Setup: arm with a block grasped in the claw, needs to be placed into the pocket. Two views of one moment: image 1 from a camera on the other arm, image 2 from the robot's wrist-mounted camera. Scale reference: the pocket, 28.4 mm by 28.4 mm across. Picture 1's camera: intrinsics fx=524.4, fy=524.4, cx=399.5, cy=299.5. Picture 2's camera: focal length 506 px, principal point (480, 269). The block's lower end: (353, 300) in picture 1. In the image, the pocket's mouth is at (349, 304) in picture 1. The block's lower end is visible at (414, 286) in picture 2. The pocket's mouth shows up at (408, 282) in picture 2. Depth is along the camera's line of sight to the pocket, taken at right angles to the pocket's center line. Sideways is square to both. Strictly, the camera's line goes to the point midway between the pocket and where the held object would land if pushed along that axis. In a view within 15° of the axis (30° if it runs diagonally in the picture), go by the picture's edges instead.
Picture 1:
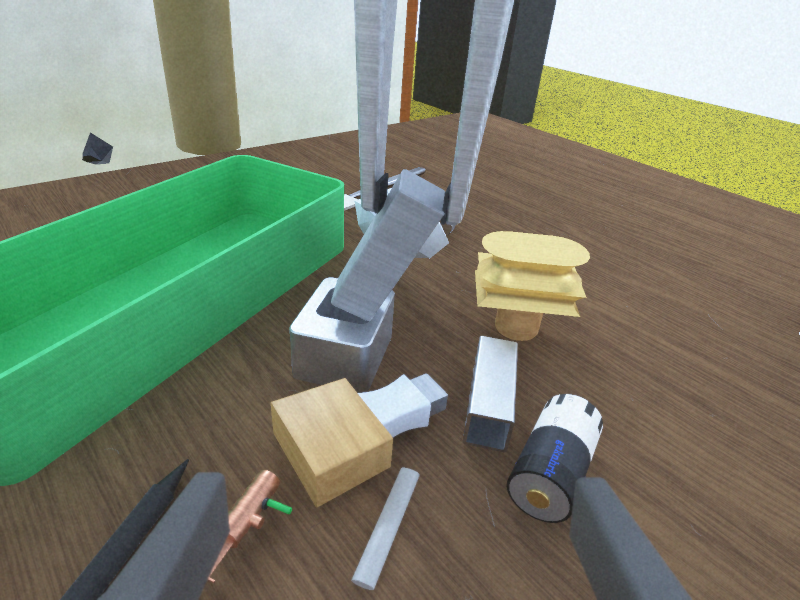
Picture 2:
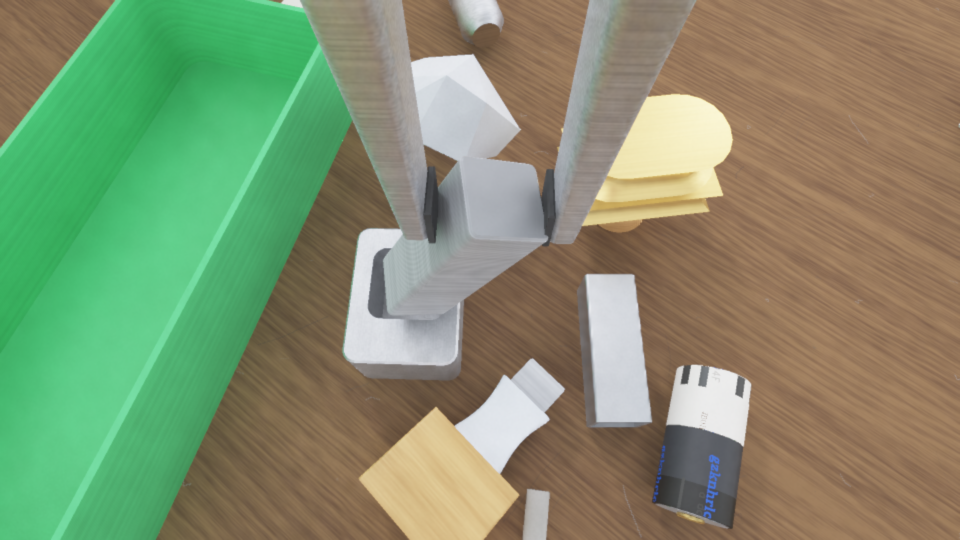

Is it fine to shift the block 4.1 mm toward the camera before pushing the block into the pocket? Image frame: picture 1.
Not yet. That move goes the wrong way. Tilt the block's top 24° left and 8° away from the camera, pivoting on its lower end. Roll it 10° clockwise, as seen from its top. Shift the block 4.1 mm away from the camera. Then guide it straight in.

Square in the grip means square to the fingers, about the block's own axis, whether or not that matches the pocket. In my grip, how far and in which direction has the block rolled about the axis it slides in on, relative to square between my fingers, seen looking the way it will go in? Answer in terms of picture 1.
10° counterclockwise

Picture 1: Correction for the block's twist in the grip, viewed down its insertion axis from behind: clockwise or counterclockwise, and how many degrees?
Clockwise 10°

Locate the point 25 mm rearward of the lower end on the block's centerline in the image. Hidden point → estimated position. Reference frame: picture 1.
(375, 265)

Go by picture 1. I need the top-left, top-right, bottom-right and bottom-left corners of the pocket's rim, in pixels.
(332, 285), (382, 295), (367, 325), (312, 314)

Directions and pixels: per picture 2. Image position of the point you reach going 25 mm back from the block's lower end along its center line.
(439, 262)

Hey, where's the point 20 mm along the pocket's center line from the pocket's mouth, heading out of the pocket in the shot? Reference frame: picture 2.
(400, 261)

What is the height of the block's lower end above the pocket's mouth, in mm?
5.5 mm

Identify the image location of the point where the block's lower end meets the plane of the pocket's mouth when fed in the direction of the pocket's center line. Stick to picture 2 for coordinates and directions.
(416, 291)

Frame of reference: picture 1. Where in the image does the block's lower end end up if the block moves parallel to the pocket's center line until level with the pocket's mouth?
(353, 309)
